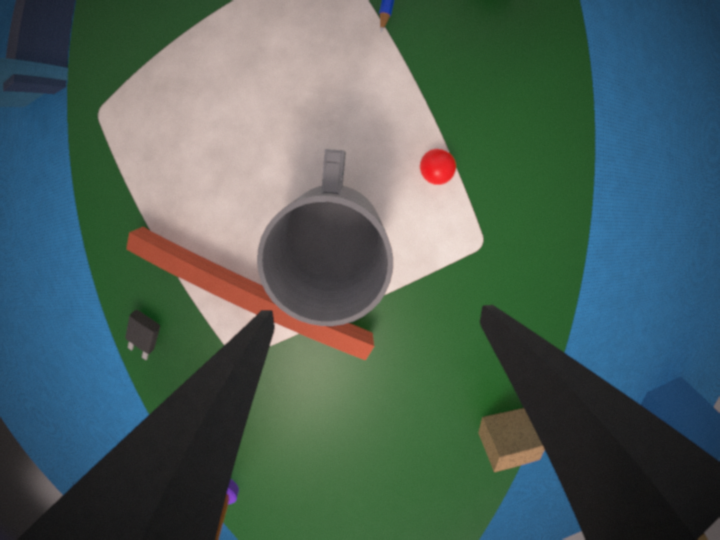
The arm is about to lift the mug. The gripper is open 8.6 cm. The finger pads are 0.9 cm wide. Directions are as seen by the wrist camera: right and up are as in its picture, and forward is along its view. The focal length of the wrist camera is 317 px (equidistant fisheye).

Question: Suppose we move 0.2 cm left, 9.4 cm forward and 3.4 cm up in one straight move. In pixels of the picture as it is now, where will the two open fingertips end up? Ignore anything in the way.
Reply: [306, 249] and [428, 248]

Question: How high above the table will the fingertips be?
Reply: 5.8 cm

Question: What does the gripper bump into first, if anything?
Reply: Nothing

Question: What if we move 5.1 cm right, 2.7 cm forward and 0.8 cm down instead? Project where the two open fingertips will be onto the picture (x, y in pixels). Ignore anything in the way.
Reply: [393, 326] and [545, 317]

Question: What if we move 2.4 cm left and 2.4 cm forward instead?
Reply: [240, 310] and [416, 308]

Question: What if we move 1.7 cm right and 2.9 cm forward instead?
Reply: [323, 310] and [489, 305]

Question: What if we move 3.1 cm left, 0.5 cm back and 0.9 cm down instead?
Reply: [201, 337] and [410, 339]
